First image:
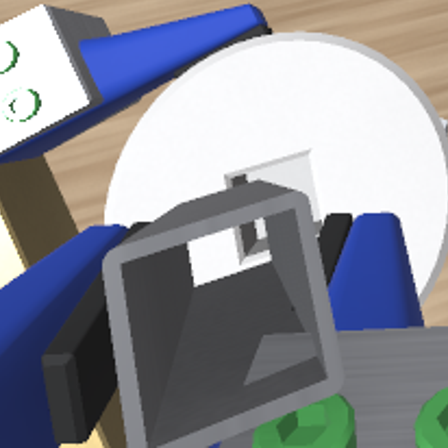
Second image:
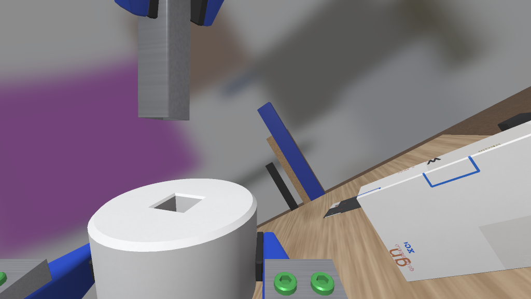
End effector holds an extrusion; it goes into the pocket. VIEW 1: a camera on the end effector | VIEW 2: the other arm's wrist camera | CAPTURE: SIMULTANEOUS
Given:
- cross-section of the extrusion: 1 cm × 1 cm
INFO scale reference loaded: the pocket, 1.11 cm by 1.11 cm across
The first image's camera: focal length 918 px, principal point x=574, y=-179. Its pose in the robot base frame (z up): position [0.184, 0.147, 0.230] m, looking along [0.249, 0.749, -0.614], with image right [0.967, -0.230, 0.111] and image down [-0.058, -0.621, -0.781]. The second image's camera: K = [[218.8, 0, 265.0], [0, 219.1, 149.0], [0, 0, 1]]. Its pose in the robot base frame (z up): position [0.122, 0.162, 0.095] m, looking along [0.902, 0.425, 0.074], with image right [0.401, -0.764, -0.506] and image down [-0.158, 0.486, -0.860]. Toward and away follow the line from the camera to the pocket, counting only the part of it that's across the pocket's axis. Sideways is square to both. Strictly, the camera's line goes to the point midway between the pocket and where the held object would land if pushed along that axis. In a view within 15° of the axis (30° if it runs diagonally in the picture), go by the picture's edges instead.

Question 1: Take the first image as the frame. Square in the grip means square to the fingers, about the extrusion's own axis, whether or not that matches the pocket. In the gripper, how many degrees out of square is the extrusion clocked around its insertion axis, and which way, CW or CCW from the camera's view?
14.6° CCW

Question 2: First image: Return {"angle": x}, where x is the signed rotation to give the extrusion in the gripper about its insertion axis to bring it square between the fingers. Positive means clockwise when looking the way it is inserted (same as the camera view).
{"angle": 14.6}

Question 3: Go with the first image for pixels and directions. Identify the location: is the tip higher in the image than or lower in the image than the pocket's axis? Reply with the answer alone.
lower

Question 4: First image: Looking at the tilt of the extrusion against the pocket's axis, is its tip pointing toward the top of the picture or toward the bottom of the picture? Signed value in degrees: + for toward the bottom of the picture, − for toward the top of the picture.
3.2

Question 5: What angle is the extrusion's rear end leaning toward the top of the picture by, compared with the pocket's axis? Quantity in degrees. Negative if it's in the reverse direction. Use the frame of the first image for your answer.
3.2

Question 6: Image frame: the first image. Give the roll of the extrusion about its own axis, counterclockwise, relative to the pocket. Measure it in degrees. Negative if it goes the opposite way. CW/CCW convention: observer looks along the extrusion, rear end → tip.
0.1

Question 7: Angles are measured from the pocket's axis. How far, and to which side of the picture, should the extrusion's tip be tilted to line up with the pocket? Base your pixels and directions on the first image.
6.6° to the right

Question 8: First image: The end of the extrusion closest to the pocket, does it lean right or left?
It leans left.

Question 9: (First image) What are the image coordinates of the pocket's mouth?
x=277, y=205

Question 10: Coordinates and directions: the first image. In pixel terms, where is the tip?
x=226, y=235

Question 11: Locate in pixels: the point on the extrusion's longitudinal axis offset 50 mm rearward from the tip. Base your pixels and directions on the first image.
x=226, y=281

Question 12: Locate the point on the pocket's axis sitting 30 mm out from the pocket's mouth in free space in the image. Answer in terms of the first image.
x=256, y=231

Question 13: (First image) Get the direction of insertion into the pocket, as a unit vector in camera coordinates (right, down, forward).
[-0.22, 0.29, 0.93]

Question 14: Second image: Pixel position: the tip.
x=165, y=118

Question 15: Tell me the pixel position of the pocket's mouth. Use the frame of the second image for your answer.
x=178, y=201

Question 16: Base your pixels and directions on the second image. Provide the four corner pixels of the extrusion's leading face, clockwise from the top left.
x=136, y=117, x=168, y=117, x=190, y=120, x=162, y=120

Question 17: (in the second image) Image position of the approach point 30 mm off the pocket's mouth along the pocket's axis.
x=173, y=108

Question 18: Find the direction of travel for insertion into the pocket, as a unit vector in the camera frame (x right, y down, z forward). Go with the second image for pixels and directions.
[-0.02, 0.98, 0.18]

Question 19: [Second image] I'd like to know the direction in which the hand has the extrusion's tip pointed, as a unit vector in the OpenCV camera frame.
[-0.03, 1.00, 0.05]

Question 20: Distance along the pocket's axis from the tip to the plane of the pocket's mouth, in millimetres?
26.9 mm

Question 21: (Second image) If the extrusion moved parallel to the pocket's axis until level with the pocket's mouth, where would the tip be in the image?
x=170, y=206

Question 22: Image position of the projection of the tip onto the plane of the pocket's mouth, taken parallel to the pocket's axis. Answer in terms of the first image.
x=251, y=211
